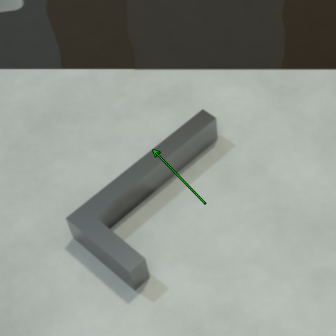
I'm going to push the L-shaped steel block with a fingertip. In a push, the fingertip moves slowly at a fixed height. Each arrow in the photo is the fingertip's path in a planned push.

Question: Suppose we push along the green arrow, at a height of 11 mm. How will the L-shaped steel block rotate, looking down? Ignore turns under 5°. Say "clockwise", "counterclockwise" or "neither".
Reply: counterclockwise
